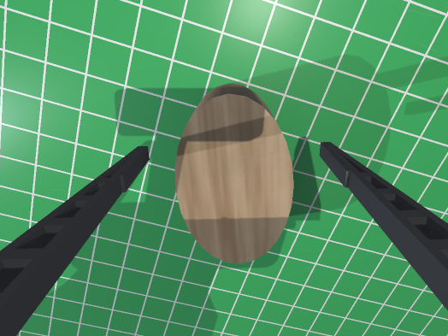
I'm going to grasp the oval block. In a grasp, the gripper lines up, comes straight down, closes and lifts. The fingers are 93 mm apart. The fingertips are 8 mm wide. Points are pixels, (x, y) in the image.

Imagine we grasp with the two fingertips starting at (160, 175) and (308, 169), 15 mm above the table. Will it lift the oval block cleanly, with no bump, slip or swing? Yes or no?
Yes
